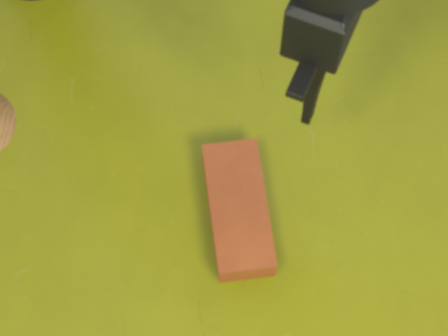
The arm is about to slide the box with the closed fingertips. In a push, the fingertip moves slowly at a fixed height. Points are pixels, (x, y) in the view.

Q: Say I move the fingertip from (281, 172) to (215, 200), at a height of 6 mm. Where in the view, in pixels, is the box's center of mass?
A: (238, 209)

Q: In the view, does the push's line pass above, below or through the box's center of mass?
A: Above it

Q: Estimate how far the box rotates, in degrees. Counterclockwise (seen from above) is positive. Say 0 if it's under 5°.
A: 34
